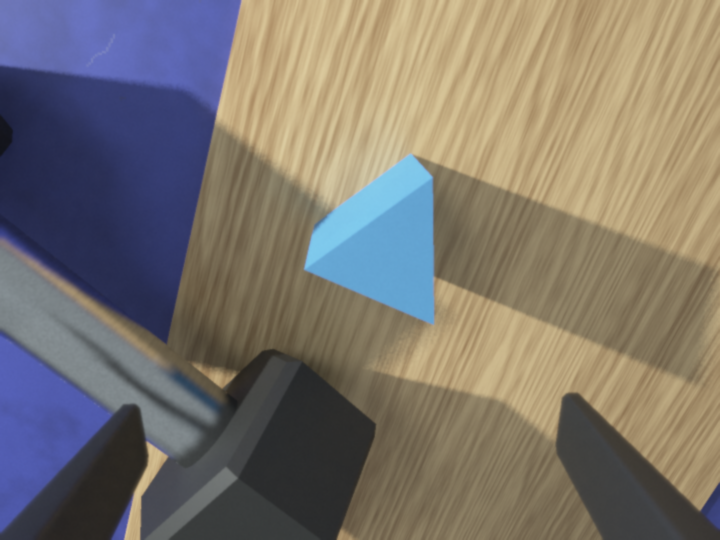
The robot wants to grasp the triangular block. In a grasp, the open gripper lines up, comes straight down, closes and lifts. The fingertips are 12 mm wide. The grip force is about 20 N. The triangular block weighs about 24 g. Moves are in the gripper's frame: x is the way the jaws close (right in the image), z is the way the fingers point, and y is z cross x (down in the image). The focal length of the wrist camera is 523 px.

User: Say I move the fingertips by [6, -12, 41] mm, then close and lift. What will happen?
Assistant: The fingers miss it, and close on air.
